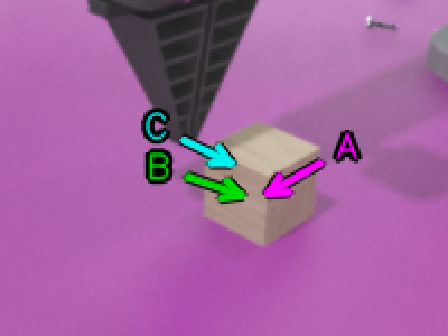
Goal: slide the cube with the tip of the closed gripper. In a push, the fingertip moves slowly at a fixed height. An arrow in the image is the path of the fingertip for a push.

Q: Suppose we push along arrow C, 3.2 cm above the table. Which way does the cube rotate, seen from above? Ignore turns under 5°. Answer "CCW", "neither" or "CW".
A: CCW
